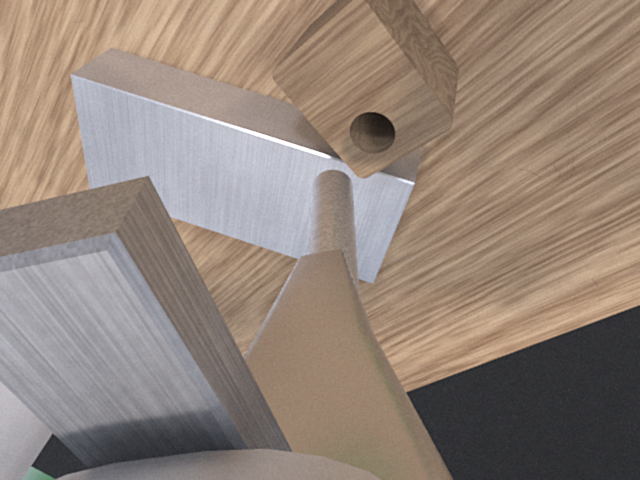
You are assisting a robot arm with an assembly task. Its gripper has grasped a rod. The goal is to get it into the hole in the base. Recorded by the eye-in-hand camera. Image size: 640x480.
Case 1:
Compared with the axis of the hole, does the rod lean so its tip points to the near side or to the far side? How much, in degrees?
8 deg to the far side
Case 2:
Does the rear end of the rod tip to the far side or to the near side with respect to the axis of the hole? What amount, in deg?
8 deg to the near side
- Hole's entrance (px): (372,133)
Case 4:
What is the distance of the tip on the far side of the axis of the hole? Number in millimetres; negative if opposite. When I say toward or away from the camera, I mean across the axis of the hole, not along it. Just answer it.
7
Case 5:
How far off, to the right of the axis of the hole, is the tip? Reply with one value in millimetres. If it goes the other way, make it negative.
-6
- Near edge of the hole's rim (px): (380,113)
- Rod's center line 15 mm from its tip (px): (332,214)
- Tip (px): (332,187)
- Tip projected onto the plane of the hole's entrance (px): (350,144)
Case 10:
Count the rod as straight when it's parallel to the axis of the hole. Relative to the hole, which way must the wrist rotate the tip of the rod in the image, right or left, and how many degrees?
Right, 12 degrees
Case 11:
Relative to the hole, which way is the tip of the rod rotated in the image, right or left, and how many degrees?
Left, 12 degrees
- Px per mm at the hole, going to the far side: 2.6
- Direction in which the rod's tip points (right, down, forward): [0.02, -0.61, 0.79]
